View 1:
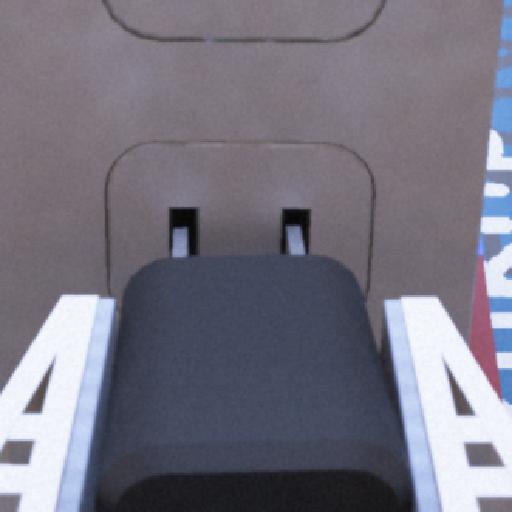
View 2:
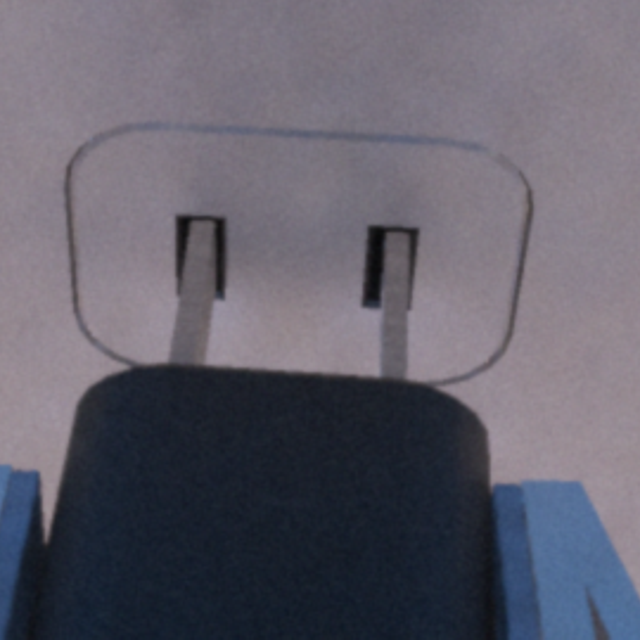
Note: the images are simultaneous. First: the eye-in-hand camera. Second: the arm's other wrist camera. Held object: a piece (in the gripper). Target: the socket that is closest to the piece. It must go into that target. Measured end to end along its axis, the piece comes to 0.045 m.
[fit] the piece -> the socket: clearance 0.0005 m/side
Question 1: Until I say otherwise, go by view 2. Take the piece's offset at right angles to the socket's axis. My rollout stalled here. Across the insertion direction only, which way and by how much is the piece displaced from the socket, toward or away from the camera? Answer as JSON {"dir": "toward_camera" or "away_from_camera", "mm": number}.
{"dir": "toward_camera", "mm": 1.2}
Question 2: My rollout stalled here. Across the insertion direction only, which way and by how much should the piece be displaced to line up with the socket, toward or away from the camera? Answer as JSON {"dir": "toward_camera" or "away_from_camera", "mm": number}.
{"dir": "away_from_camera", "mm": 1.2}
